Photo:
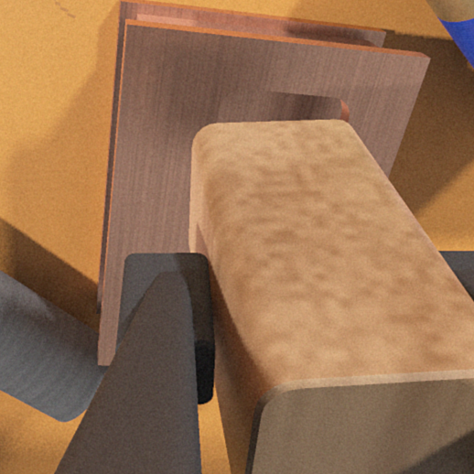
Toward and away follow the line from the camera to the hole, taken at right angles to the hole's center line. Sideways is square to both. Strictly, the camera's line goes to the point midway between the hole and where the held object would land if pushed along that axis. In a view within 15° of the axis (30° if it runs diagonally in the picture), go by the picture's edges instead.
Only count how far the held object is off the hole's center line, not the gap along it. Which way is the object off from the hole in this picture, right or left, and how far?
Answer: Left, 4.2 mm
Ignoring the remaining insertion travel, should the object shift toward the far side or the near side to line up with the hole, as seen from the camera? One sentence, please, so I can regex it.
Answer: It should shift toward the far side.
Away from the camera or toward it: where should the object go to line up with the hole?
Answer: Away from it
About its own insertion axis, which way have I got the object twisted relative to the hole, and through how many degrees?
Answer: Counterclockwise, through 8 degrees.
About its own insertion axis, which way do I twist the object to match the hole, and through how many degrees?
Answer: Clockwise, through 8 degrees.
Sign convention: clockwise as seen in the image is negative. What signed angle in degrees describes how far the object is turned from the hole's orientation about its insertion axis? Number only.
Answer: 8
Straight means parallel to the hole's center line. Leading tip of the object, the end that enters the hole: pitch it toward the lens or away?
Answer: Away
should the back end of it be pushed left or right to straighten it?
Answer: right
